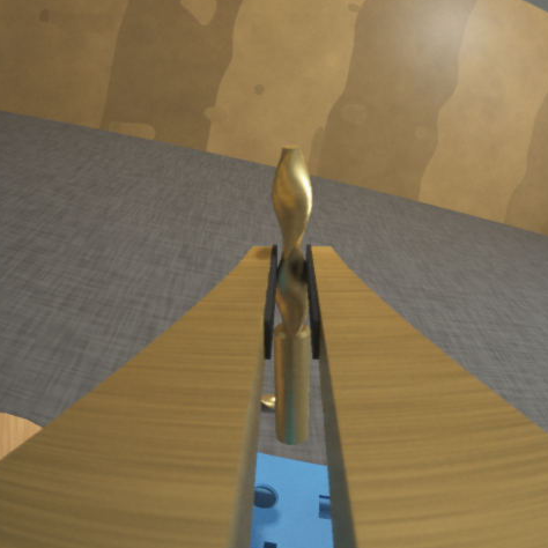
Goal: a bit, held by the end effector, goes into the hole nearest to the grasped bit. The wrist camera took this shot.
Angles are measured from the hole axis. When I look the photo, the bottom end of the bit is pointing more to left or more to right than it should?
right

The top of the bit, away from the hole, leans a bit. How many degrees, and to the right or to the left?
15° to the left

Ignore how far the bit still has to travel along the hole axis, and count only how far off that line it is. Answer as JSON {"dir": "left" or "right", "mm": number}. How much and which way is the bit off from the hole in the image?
{"dir": "right", "mm": 2}

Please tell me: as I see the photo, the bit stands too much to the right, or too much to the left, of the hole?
Too much to the right

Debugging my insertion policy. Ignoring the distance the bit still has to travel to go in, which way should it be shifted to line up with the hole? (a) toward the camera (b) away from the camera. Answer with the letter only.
b

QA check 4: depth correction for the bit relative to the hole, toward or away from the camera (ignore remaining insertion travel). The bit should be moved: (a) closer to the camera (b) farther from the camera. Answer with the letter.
b

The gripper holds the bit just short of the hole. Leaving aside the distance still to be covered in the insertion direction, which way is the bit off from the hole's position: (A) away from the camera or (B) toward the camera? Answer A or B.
B
